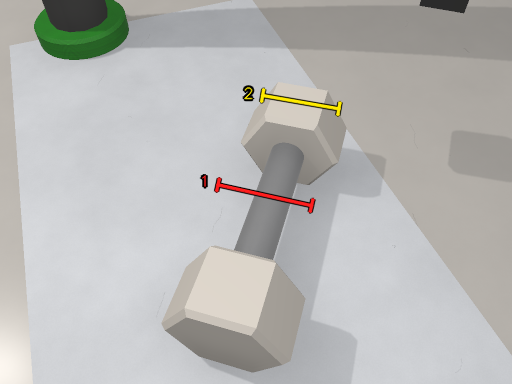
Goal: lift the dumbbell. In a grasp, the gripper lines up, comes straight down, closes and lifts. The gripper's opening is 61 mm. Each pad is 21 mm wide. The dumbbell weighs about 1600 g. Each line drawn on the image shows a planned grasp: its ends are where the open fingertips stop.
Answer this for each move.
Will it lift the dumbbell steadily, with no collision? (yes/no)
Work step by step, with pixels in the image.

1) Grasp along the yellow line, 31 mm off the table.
Open fingertips: (262, 95) and (338, 108)
Way in: clear.
Between the pads: nothing. They close 6 mm to the side of it.
Answer: no
